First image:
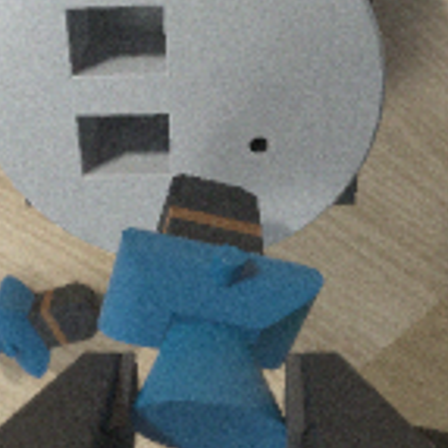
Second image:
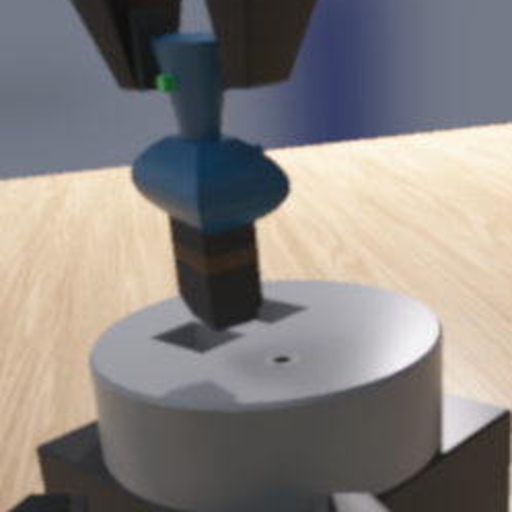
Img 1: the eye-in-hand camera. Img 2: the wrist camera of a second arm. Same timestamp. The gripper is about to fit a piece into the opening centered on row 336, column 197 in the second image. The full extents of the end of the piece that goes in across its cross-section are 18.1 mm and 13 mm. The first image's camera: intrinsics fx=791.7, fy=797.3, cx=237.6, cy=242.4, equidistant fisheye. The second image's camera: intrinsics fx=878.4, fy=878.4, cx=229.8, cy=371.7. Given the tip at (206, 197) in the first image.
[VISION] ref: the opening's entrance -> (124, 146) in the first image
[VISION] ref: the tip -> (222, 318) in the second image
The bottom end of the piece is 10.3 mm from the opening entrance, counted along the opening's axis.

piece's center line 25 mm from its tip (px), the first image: (207, 274)
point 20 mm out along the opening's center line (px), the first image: (113, 194)
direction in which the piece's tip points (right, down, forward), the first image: [-0.04, -0.62, 0.79]
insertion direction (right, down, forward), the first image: [-0.01, -0.58, 0.82]
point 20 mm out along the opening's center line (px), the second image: (189, 260)
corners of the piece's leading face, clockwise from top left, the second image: (193, 315), (227, 305), (252, 321), (217, 332)
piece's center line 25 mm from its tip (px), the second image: (210, 214)
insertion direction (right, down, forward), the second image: [0.09, 0.92, 0.38]
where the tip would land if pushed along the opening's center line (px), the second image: (226, 359)
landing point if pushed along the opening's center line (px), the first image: (207, 173)
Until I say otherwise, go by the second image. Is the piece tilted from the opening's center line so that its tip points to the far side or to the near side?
far side
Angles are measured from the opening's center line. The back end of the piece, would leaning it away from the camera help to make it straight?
Yes
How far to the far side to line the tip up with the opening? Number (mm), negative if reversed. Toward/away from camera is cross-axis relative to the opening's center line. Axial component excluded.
18.3
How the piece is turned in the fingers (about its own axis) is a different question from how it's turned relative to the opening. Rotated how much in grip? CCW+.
-17°
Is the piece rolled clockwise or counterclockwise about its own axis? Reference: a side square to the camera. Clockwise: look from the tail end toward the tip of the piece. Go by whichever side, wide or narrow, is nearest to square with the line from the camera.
counterclockwise
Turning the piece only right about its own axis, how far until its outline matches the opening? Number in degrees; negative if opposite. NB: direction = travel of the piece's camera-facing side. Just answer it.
17
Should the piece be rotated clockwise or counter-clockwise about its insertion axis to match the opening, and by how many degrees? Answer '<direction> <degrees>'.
counter-clockwise 17
